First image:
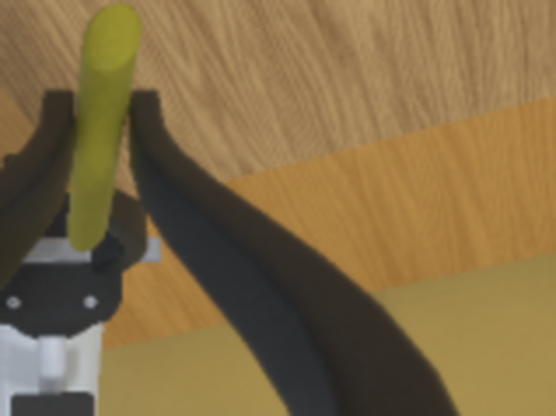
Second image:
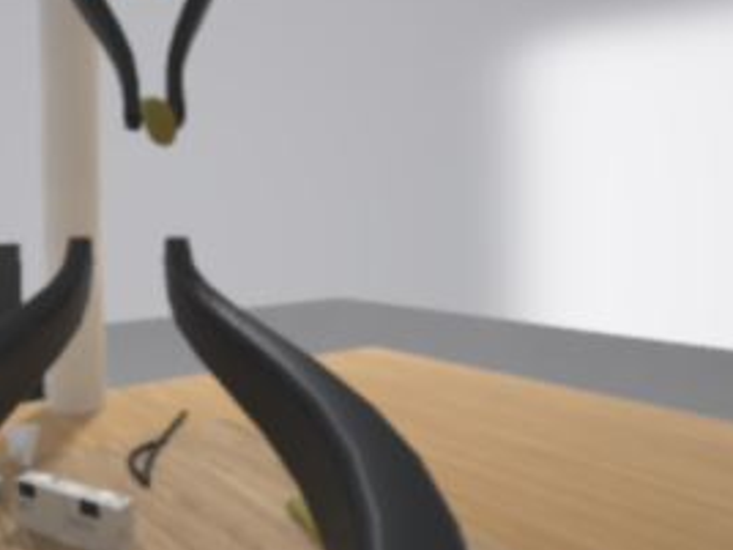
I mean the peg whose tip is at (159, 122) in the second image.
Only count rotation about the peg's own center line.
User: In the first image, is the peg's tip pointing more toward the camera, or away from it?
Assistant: Away
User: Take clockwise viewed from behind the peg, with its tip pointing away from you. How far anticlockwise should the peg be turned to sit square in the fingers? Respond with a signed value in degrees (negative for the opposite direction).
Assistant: 20
